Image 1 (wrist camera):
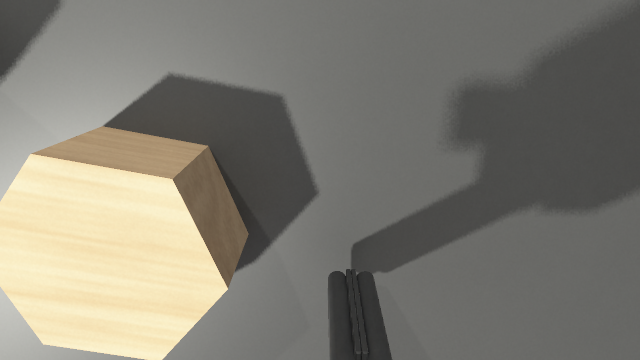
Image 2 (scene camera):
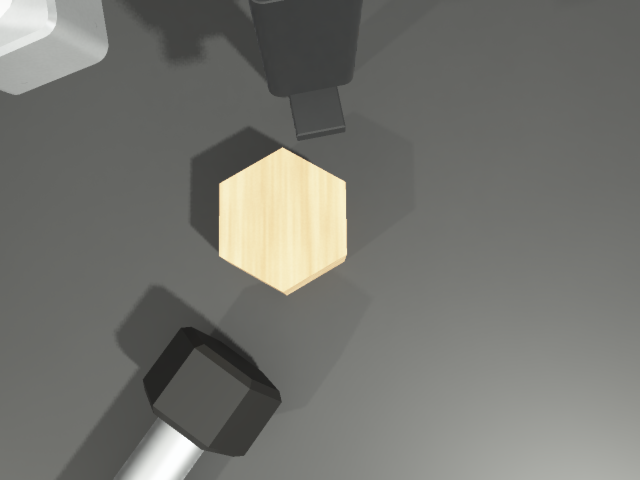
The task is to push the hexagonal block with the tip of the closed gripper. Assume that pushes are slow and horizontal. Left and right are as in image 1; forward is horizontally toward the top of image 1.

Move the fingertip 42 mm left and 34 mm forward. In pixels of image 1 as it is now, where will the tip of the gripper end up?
(208, 185)

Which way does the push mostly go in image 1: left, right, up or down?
left

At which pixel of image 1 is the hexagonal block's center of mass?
(130, 239)

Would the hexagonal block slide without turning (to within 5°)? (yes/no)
no
